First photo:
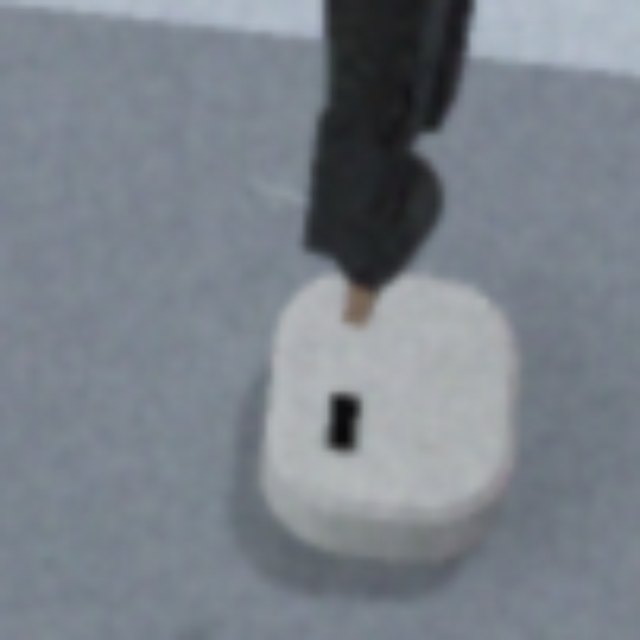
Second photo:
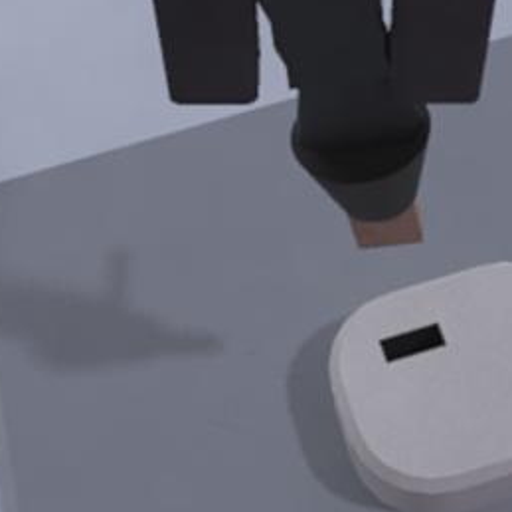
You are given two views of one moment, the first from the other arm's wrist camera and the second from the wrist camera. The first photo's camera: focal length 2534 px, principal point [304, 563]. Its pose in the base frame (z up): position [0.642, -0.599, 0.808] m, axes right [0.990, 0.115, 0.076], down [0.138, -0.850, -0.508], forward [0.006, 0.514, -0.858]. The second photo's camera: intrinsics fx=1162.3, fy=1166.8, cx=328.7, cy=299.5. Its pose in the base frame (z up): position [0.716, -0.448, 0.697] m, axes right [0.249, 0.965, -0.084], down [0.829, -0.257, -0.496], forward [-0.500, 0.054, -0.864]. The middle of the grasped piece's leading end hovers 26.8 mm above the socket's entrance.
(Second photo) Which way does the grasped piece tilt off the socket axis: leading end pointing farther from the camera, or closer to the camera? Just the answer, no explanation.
Farther

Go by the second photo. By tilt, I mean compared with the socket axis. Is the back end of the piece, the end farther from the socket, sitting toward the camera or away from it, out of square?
Toward the camera

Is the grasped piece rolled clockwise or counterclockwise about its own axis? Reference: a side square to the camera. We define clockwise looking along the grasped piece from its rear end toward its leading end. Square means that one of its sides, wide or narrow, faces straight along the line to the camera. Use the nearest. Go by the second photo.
Clockwise

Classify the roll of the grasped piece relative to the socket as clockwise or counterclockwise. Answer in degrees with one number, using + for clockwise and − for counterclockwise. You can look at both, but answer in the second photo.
16

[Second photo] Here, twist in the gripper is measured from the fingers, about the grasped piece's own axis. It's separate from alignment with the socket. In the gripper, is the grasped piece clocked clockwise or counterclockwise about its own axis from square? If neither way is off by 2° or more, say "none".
none

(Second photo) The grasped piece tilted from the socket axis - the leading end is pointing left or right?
Right
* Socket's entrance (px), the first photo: [343, 422]
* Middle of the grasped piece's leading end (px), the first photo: [364, 300]
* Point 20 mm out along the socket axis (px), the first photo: [359, 322]
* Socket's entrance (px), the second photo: [412, 342]
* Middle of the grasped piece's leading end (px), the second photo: [390, 236]
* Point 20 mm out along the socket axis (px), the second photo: [408, 263]
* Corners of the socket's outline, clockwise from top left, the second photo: [378, 340], [437, 322], [447, 345], [386, 363]
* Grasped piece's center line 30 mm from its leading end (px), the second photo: [341, 65]
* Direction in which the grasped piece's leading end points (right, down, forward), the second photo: [0.19, 0.46, 0.87]
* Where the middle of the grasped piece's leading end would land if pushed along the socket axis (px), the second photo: [398, 347]
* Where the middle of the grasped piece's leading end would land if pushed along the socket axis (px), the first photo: [342, 436]
